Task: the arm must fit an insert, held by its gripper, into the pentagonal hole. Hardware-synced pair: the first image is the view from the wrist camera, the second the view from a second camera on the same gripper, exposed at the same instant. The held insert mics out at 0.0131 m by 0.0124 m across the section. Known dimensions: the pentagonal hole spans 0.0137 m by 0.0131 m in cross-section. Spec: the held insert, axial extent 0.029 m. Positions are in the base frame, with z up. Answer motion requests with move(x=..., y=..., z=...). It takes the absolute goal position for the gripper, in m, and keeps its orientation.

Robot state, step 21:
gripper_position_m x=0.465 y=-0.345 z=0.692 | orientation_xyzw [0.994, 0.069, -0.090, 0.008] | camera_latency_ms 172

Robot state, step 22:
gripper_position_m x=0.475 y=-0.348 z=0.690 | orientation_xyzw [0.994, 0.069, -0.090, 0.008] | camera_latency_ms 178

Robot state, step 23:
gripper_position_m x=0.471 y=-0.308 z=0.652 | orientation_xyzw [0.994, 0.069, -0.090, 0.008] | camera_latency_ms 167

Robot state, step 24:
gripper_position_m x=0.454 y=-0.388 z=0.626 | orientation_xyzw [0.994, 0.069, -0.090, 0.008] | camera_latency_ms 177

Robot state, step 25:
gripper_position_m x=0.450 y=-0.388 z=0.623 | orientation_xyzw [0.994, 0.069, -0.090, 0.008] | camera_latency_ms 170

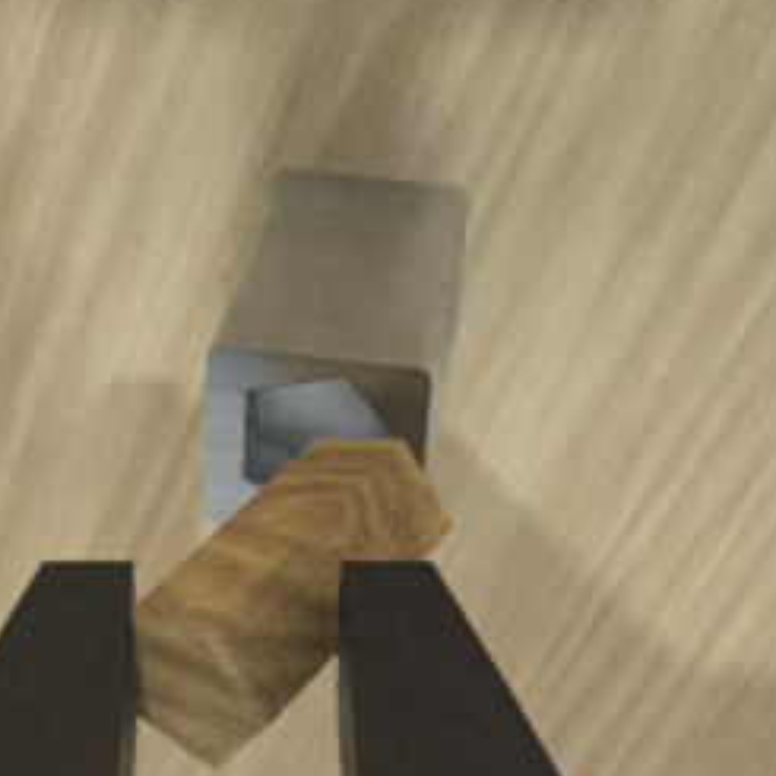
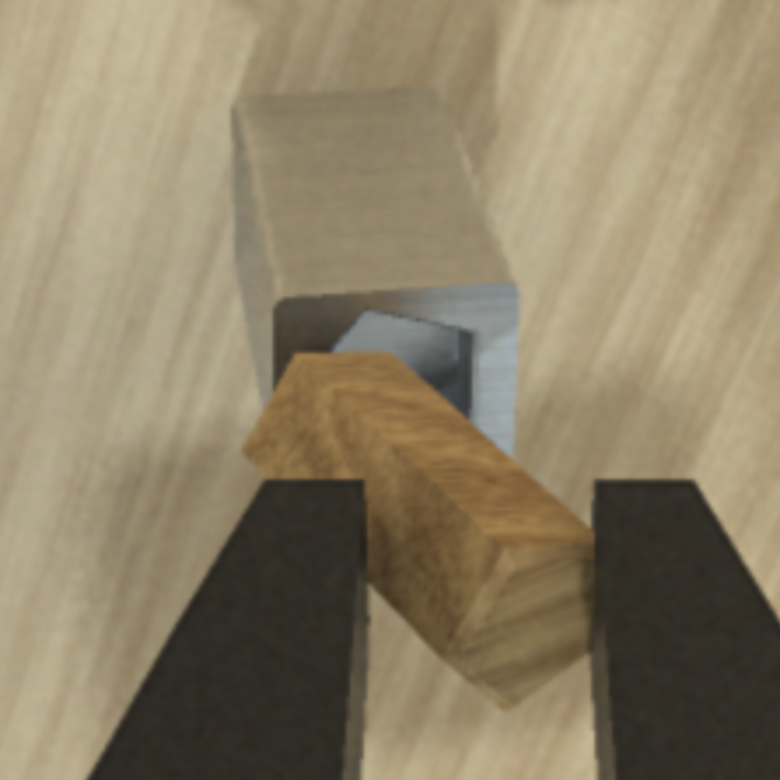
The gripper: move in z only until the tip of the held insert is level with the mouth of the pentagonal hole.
move(x=0.450, y=-0.388, z=0.619)
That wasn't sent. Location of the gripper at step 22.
x=0.475 y=-0.348 z=0.690
